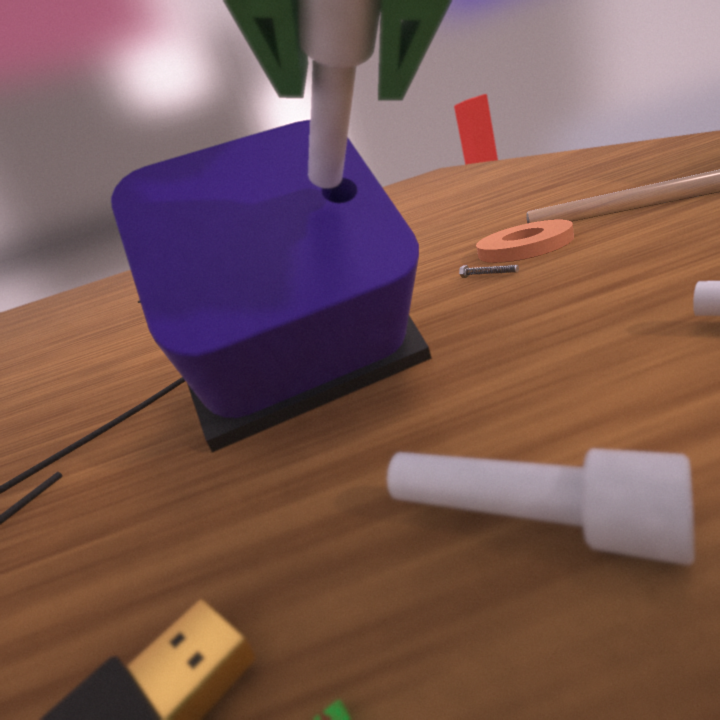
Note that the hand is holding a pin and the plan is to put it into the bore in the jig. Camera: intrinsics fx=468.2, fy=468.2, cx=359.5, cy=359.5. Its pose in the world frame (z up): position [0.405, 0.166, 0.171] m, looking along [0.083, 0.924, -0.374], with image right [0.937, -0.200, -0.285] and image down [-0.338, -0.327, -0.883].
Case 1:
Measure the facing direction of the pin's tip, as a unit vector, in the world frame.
[-0.18, 0.74, -0.65]

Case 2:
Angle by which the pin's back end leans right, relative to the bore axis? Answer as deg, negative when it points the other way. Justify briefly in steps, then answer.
Tip at (325, 174)
30 mm back along its center line: (336, 42)
If it were straight, that would be at (313, 33)
The difference has a component of 21.8 px right
At about 5.85 px/mm, that's 21.8 / 5.85 = 3.7 mm
Its back end leans asin(3.7 / 30) = 7° that way, so its tip points left
So: +7

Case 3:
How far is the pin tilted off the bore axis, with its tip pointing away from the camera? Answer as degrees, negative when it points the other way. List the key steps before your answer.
If it were straight, the pin would be seen about 49° from end-on
It's seen about 45° from end-on
Its back end leans 49 - 45 = 4° towards the camera, so its tip points away from the camera
So: +4

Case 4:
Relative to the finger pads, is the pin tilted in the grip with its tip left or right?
left

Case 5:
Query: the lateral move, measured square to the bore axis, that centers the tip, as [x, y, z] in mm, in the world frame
[3.5, 1.0, 0.5]

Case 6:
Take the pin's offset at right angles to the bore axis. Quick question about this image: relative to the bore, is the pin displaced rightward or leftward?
It's displaced leftward.

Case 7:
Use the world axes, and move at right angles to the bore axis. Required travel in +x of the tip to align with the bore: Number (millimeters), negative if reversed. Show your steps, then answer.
Move right ≈ 3.1 mm, along [0.96, -0.15, -0.24]
Move away from the camera ≈ 2.0 mm, along [0.27, 0.73, 0.63]
x: 3.1 × 0.96 + 2.0 × 0.27 = 3.5 mm
So: +3.5

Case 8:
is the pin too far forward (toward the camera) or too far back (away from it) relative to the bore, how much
too far forward, 2.0 mm

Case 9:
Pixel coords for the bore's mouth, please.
(339, 190)

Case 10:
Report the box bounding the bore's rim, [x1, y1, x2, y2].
[321, 177, 357, 203]

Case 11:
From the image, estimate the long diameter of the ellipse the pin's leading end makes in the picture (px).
34 px

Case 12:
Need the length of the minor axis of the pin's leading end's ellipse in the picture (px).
26 px

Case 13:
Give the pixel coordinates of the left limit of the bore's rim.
(321, 191)

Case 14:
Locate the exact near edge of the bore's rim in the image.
(340, 203)

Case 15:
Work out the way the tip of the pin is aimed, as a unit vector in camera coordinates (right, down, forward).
[-0.13, 0.39, 0.91]

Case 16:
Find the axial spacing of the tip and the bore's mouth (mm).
6.5 mm
